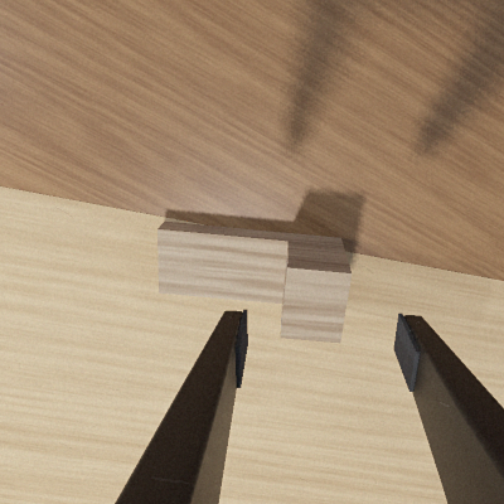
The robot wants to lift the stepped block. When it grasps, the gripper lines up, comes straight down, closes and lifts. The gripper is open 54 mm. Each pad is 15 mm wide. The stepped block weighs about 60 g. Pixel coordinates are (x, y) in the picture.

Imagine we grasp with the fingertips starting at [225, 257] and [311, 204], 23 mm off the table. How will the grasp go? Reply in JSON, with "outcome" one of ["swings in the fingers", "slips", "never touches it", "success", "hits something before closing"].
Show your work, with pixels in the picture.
Way in: clear.
Between the pads: nothing. They close 5 mm to the side of it.
Answer: {"outcome": "never touches it"}
